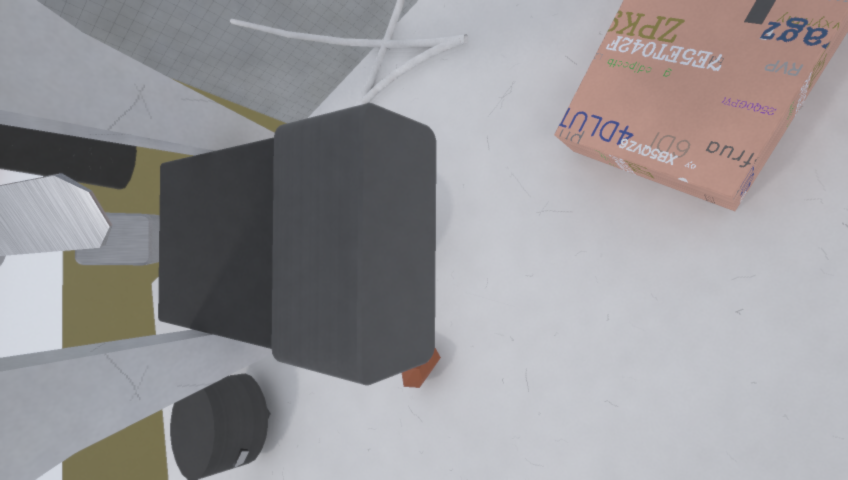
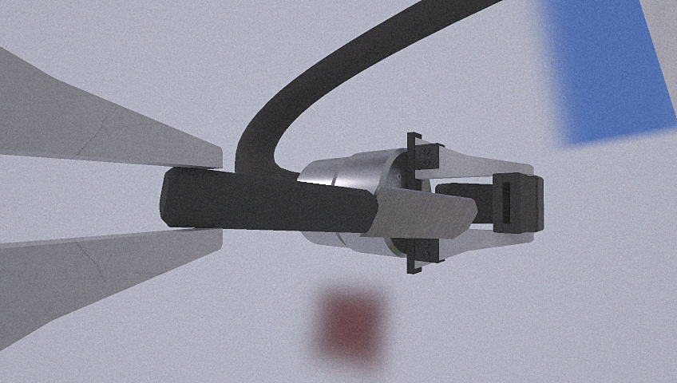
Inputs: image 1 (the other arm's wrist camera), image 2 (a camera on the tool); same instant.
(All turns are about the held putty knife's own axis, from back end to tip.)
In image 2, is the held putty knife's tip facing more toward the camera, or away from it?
Away

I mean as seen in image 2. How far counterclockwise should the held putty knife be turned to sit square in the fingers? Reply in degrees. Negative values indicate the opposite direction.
29

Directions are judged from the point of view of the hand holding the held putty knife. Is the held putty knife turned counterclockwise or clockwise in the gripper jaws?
Clockwise

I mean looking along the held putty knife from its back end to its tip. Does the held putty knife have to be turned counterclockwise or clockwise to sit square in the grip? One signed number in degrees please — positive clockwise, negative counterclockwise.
-29
